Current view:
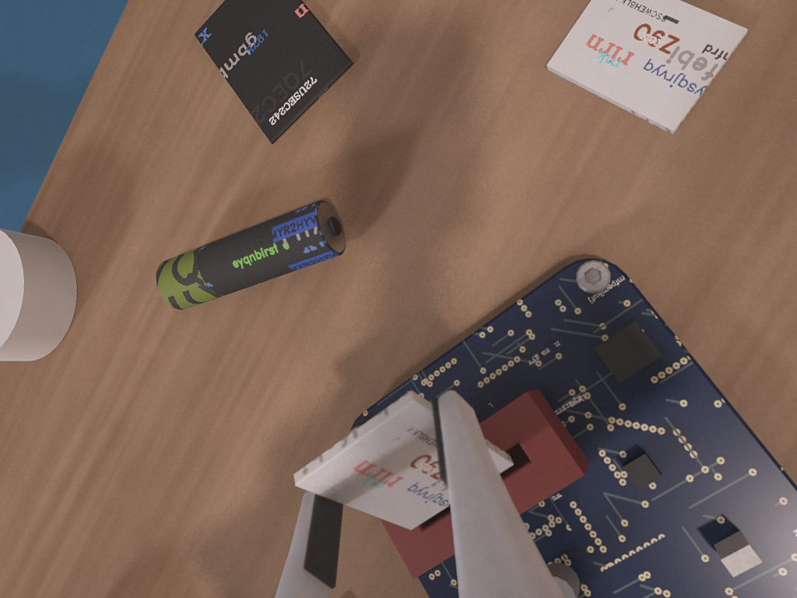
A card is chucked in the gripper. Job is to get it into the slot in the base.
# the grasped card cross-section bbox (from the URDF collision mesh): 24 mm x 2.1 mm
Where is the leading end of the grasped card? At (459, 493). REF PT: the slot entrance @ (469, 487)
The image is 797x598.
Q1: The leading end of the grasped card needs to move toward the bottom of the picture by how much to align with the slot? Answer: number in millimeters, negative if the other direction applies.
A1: -0.5
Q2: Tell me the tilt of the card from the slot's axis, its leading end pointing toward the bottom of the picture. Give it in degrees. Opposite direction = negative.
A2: 24
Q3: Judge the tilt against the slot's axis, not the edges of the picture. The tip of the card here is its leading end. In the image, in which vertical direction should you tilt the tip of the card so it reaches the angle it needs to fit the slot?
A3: Up
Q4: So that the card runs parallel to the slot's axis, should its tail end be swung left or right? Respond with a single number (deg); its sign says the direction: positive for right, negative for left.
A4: 16
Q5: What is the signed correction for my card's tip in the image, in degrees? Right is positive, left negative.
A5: -16°
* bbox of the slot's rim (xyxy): [411, 442, 530, 529]
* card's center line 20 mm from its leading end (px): (397, 462)
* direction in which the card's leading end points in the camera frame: [0.58, 0.48, 0.66]
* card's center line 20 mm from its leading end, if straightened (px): (424, 520)
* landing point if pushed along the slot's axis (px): (464, 489)
